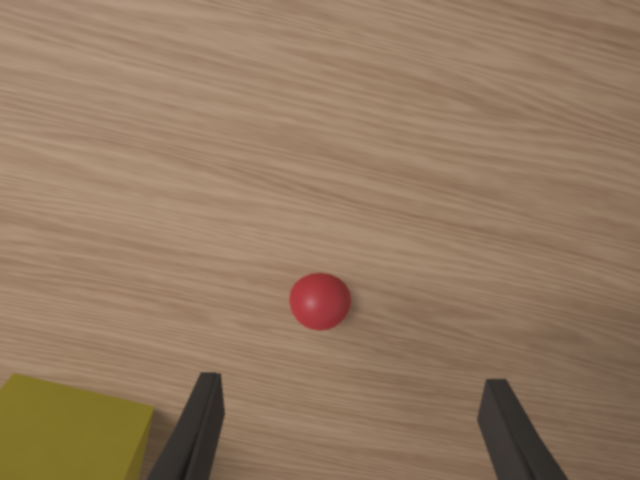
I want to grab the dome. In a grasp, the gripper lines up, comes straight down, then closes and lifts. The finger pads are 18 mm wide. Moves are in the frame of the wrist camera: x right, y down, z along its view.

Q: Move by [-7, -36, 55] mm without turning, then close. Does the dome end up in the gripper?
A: No
